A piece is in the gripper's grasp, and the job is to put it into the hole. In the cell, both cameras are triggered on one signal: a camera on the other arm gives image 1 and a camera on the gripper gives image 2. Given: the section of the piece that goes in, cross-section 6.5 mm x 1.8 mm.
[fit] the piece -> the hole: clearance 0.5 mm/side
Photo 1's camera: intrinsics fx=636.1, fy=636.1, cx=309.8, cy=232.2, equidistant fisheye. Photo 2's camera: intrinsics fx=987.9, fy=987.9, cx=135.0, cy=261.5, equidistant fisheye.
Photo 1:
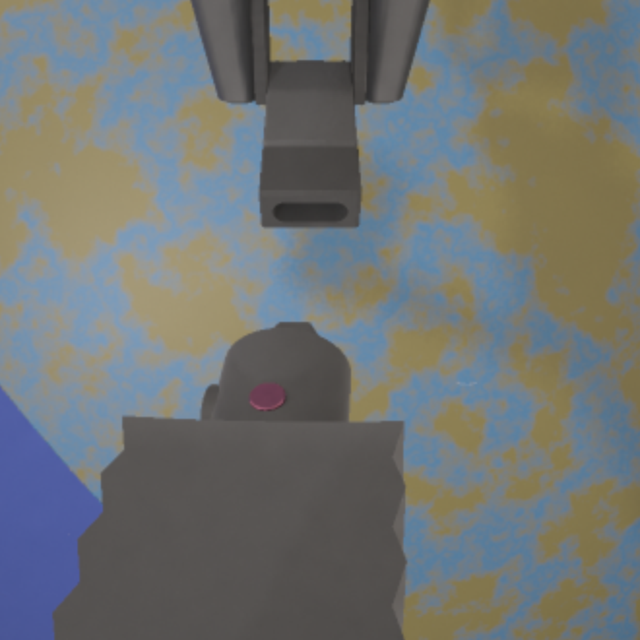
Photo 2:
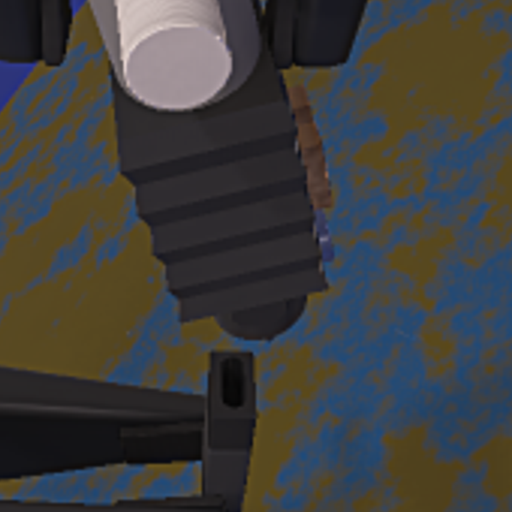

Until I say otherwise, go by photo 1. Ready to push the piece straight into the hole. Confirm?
Not yet. Swing the piece's tail end 4.9° right and 14.5° away from the camera, pivoting on its leading end. Twist it 5.9° clockwise, as seen from its tail end. Move the piece 1.4 mm right and 2.9 mm towards the camera. Then push it straight in.
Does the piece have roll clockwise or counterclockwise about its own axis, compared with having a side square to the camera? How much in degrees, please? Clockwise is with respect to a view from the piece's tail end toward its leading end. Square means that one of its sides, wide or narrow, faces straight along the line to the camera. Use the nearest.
Counterclockwise, 12.5°
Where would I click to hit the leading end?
[294, 325]
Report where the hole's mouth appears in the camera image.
[310, 212]
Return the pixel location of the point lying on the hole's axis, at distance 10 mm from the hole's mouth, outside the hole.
[310, 295]
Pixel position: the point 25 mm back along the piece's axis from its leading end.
[255, 584]
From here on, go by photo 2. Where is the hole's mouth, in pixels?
[233, 382]
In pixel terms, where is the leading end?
[267, 329]
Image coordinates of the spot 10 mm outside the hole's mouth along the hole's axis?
[239, 326]
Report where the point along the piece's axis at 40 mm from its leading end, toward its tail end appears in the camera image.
[182, 35]
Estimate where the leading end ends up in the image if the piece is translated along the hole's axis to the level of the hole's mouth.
[258, 392]
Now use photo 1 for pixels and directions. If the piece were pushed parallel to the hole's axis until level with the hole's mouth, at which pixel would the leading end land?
[296, 232]
